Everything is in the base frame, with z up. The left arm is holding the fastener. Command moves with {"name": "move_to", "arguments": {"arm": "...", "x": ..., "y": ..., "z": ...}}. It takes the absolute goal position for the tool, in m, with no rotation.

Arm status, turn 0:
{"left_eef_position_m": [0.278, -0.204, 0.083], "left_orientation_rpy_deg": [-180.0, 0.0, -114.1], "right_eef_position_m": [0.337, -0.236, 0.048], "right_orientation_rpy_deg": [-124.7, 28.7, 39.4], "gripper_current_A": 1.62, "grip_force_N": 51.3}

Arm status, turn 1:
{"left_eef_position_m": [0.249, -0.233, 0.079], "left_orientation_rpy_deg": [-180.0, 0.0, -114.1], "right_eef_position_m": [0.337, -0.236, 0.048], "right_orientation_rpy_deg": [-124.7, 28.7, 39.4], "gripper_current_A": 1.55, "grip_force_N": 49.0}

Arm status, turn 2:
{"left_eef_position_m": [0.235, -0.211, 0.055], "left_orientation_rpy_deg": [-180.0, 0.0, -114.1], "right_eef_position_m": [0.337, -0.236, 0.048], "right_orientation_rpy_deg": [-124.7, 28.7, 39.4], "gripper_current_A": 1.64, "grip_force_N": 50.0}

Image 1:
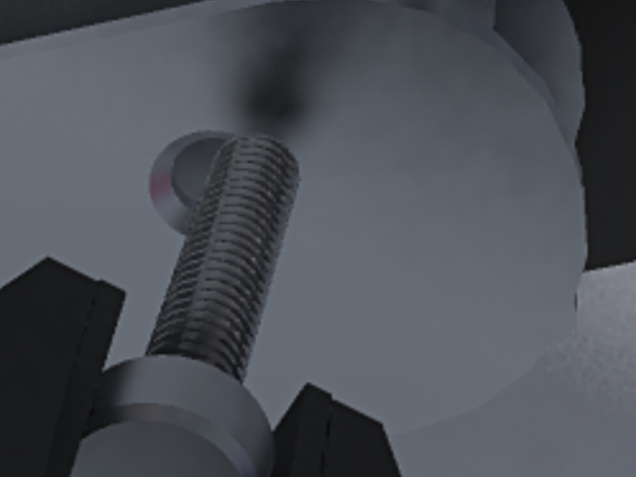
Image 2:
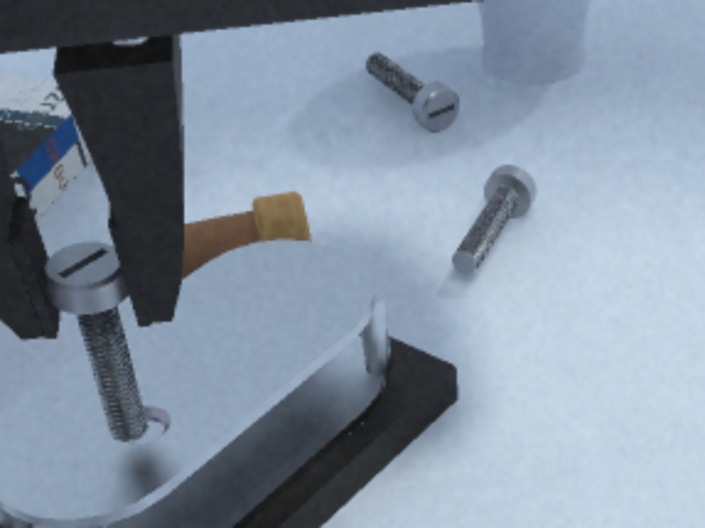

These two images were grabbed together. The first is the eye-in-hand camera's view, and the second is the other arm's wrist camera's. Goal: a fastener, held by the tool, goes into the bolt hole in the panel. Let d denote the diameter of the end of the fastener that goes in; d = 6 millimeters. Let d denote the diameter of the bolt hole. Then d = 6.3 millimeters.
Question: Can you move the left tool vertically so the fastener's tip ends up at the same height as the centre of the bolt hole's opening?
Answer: {"name": "move_to", "arguments": {"arm": "left", "x": 0.235, "y": -0.211, "z": 0.051}}

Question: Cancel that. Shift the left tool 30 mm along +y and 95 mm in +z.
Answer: {"name": "move_to", "arguments": {"arm": "left", "x": 0.235, "y": -0.181, "z": 0.150}}
